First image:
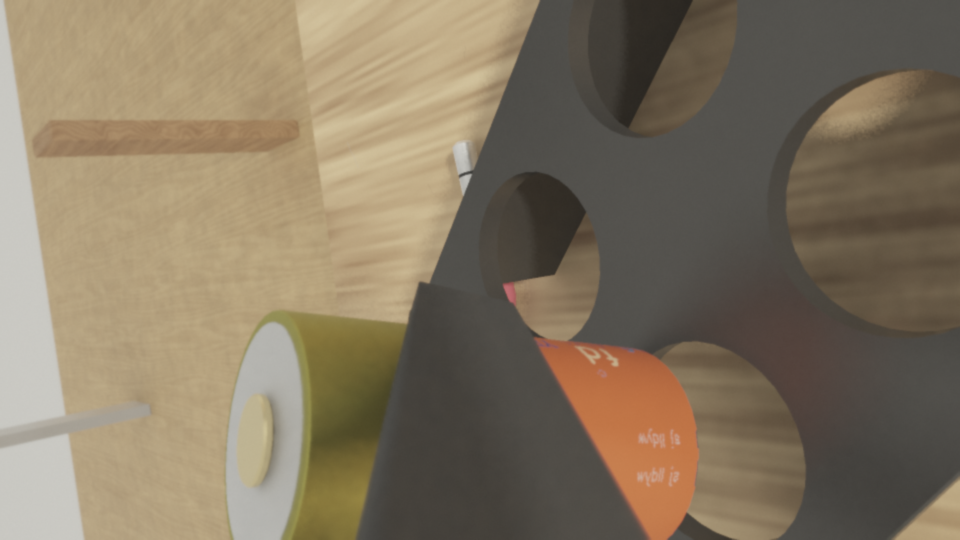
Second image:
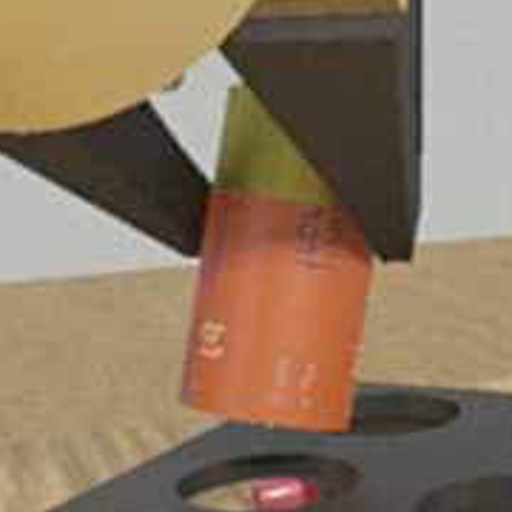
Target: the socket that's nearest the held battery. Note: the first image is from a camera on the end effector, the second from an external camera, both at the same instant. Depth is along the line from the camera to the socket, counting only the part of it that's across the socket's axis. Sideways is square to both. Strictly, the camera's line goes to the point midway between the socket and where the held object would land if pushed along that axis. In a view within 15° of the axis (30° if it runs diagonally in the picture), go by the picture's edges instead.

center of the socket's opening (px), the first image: [705, 446]
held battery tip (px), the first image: [624, 447]
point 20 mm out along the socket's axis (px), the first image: [625, 479]
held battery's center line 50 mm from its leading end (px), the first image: [341, 441]
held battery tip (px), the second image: [262, 415]
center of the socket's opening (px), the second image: [269, 480]
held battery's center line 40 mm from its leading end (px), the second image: [296, 209]
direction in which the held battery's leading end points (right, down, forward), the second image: [-0.17, 0.99, 0.03]
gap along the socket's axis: 10.4 mm
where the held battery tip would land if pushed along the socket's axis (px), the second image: [265, 467]
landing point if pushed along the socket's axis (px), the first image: [663, 432]

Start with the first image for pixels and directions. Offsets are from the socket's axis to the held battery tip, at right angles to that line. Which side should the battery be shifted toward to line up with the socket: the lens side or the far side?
the lens side

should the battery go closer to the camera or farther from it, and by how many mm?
closer to the camera, 7.2 mm

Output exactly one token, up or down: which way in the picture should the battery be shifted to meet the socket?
down

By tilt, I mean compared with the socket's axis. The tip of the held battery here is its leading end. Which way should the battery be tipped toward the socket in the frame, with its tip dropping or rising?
rising

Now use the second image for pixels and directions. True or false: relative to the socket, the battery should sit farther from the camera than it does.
False

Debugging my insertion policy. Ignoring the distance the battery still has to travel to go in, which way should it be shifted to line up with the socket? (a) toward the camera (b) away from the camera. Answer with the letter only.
a
